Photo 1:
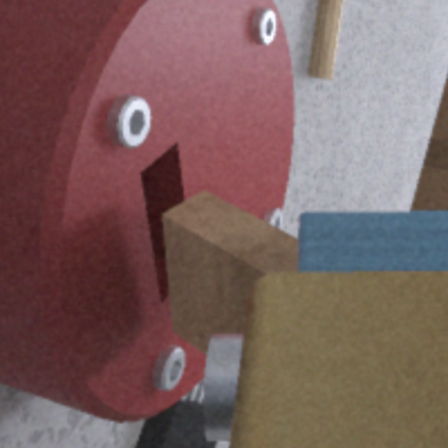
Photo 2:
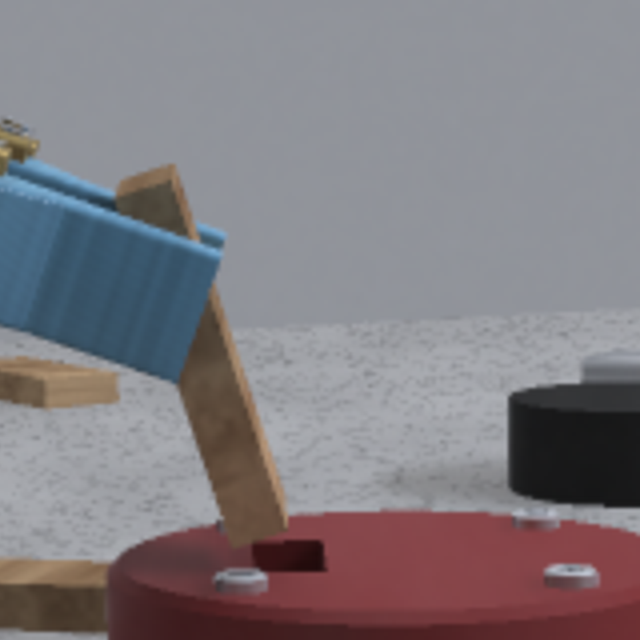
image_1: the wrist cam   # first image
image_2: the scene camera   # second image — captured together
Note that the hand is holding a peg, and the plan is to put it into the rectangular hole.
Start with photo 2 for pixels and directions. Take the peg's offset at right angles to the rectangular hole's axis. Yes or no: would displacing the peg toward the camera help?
No

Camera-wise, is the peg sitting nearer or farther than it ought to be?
nearer

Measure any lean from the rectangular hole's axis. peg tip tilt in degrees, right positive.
17

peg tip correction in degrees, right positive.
-17

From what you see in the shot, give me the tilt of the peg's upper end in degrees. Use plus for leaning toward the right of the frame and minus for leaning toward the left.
-17°

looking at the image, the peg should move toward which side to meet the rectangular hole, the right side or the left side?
the right side

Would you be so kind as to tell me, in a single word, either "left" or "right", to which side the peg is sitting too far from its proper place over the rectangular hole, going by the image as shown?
left

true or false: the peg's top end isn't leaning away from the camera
true

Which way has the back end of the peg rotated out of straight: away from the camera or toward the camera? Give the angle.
Toward the camera, 3°
